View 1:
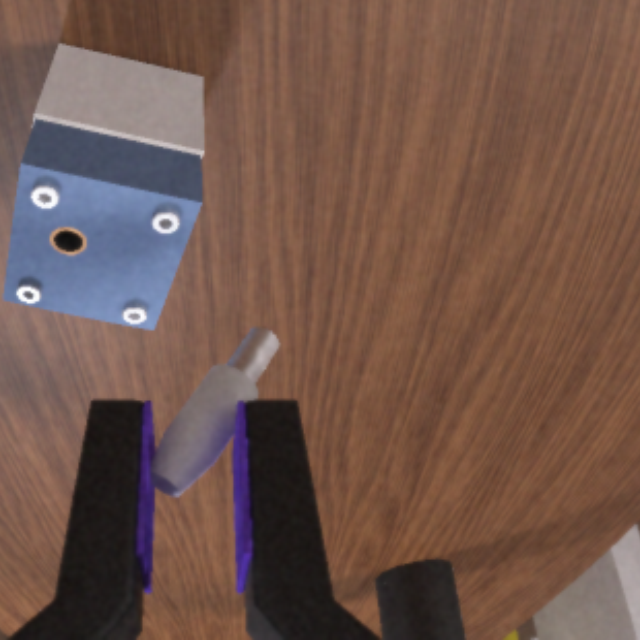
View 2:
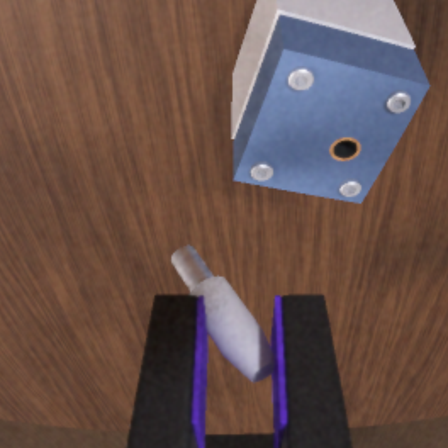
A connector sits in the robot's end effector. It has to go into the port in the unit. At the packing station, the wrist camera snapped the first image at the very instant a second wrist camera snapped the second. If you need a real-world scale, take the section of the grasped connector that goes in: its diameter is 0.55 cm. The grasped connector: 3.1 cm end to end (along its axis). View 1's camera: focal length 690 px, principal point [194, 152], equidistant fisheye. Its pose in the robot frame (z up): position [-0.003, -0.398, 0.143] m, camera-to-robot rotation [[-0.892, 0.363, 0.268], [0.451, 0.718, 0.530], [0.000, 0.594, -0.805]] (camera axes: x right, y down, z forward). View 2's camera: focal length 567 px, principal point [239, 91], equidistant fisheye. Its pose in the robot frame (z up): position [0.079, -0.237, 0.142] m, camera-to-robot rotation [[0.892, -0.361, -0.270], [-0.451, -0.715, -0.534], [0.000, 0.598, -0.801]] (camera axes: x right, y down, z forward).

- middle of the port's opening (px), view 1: [68, 241]
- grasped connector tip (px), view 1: [266, 335]
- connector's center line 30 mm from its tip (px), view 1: [167, 478]
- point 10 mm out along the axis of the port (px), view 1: [61, 278]
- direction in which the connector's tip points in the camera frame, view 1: [0.51, -0.51, 0.69]
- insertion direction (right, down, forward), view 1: [0.00, -0.59, 0.80]
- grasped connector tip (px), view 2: [181, 252]
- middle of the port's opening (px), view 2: [345, 149]
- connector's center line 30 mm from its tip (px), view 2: [260, 367]
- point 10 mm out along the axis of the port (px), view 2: [351, 179]
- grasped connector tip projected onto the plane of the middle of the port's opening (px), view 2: [189, 162]
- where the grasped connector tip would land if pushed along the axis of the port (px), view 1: [255, 226]
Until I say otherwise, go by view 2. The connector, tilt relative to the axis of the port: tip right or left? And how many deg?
left, 31 degrees
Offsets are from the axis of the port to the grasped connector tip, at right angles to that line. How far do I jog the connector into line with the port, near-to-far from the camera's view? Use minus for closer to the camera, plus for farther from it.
-2 mm
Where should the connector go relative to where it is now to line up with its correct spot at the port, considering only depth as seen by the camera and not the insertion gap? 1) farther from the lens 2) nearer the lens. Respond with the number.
2
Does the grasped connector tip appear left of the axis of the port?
yes
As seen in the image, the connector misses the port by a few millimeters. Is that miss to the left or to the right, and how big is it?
To the left, 37 mm
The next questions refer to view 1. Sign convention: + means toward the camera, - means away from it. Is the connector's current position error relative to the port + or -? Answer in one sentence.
The error is +.
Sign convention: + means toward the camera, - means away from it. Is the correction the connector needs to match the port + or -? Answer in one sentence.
The correction is -.
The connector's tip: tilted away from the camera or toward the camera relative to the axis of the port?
toward
